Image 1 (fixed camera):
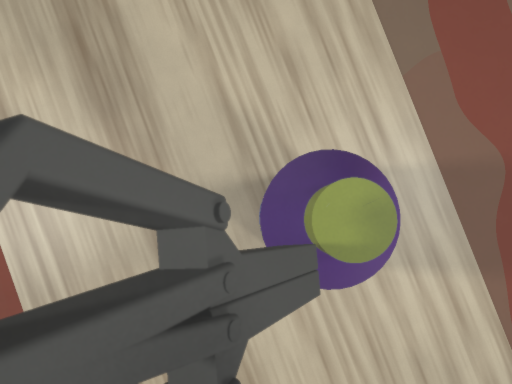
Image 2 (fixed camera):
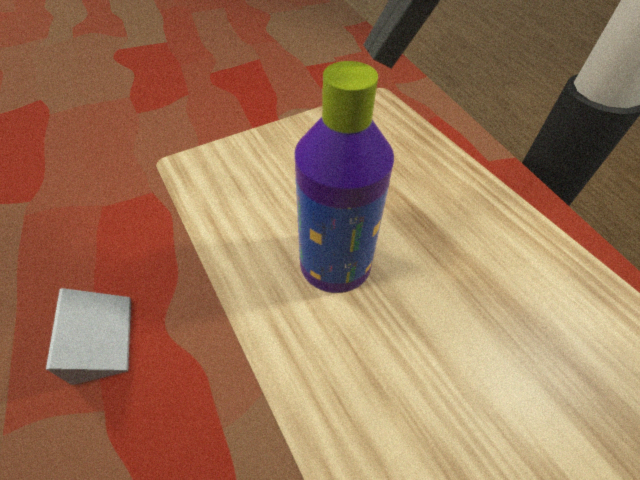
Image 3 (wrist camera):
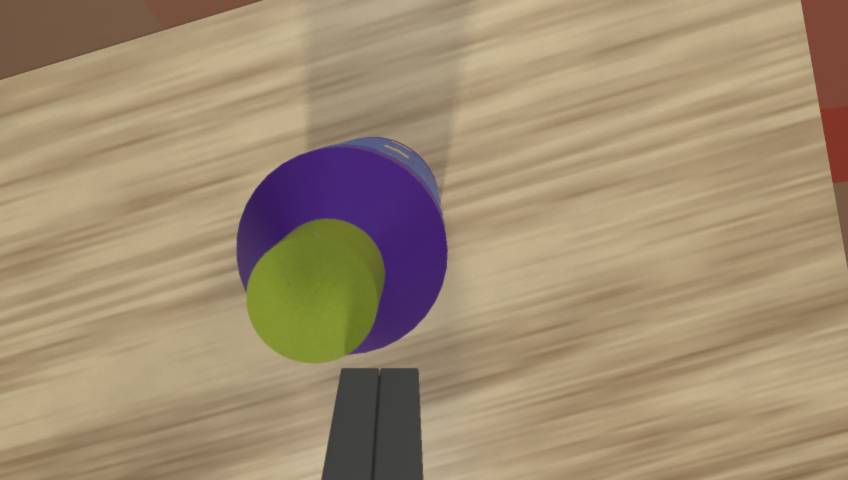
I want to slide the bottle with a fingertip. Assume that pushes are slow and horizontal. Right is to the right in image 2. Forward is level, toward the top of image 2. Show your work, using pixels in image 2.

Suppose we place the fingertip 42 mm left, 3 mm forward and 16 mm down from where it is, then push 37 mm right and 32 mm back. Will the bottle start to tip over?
Center of mass: [339, 207]
Path: [301, 80] to [369, 113]
The push is 152 mm up, and the edge of the base is 30 mm past the center of mass.
Tipping takes table friction over about 0.2, and most tables have more.
Answer: Yes.
